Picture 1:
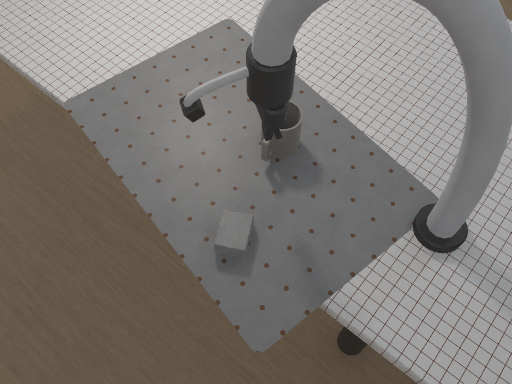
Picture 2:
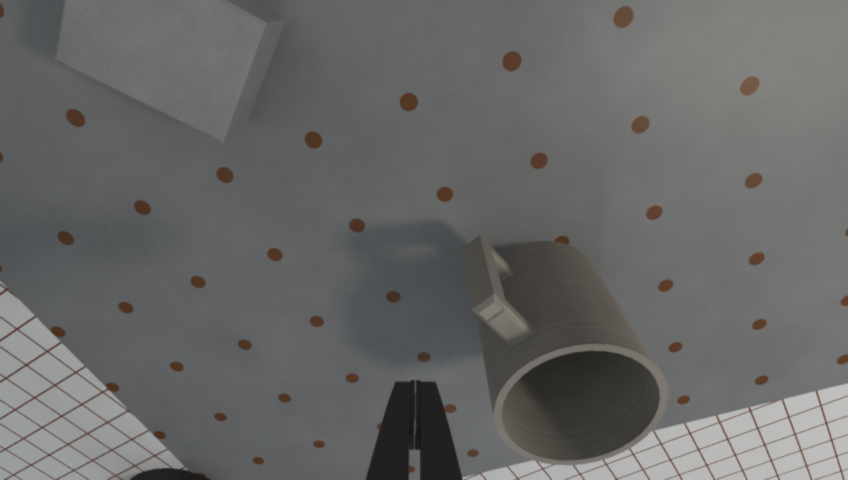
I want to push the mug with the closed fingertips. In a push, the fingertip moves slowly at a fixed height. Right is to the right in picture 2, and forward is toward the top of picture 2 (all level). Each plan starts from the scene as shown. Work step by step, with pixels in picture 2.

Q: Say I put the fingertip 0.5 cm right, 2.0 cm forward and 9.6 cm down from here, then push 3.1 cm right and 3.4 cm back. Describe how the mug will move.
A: Center of mass: [544, 329]
Path: [427, 204] to [489, 265]
The line of the push goes through the center of mass.
That leaves almost no lever to turn it.
Answer: It slides along with almost no turn.

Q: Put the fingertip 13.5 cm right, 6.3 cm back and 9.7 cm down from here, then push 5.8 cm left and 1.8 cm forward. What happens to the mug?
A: Center of mass: [544, 329]
Path: [657, 337] to [559, 311]
Looking along the push, its line passes 0.7 cm right of the center of mass.
Pushing on the right turns it counterclockwise.
Answer: It slides, and turns counterclockwise by about 10° (seen from above).

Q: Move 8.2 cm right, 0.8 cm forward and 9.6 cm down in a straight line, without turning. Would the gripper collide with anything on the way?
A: Path of the gripper's tip: [415, 391] to [586, 225]
Height above the table: 12.5 cm to 2.9 cm
Nothing is in the way.
Answer: No

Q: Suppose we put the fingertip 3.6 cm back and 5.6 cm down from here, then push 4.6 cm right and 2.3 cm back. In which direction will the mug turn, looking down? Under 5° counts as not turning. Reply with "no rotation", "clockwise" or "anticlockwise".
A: Center of mass: [544, 329]
Path: [418, 353] to [513, 389]
Looking along the push, its line passes 1.8 cm right of the center of mass.
Pushing on the right turns it counterclockwise.
Answer: anticlockwise

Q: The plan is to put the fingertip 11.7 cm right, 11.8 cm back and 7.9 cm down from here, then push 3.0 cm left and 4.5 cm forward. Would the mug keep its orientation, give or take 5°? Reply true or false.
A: Center of mass: [544, 329]
Path: [617, 431] to [579, 375]
Looking along the push, its line passes 0.3 cm right of the center of mass.
That leaves almost no lever to turn it.
Answer: true
